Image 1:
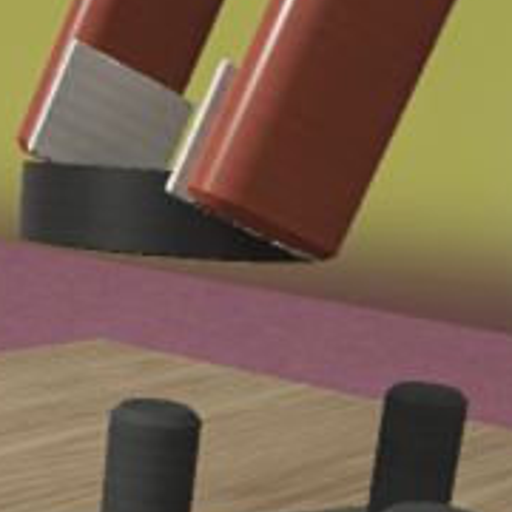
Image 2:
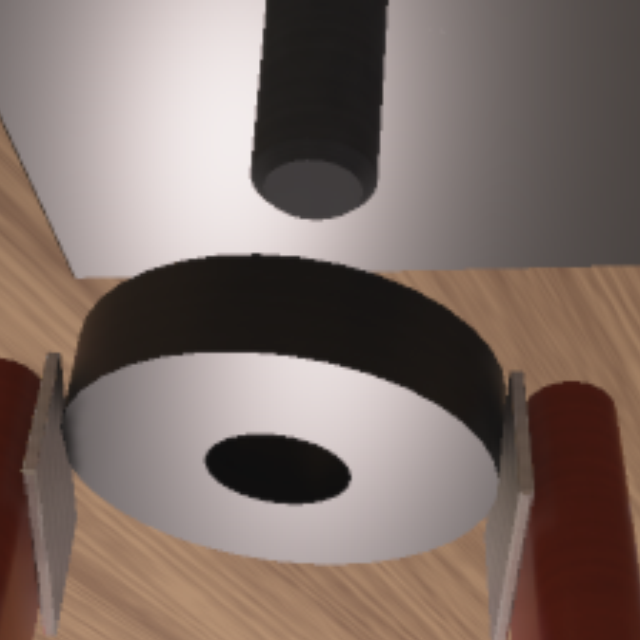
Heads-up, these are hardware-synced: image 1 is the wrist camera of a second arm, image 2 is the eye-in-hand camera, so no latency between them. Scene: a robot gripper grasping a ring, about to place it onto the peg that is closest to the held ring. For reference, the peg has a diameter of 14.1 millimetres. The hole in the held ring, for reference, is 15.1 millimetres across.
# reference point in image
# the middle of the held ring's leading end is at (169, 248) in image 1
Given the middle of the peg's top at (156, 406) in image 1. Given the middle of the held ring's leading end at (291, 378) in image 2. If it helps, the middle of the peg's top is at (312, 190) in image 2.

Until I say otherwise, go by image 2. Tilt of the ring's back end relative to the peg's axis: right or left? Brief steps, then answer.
Leading end at (291, 378)
10 mm back along its center line: (278, 462)
If it were straight, that would be at (284, 463)
The difference has a component of 5.9 px left
At about 9.78 px/mm, that's 5.9 / 9.78 = 0.6 mm
Its back end leans asin(0.6 / 10) = 3° that way, so its leading end points right
Answer: Left
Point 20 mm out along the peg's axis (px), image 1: (171, 273)
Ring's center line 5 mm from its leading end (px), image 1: (172, 213)
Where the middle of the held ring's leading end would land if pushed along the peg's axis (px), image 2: (305, 192)
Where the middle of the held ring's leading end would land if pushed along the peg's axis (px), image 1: (152, 405)
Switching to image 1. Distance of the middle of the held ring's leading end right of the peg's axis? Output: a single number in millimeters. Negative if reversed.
-0.7
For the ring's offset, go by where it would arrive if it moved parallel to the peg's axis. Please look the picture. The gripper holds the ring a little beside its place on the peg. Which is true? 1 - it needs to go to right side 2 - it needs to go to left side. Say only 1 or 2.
1
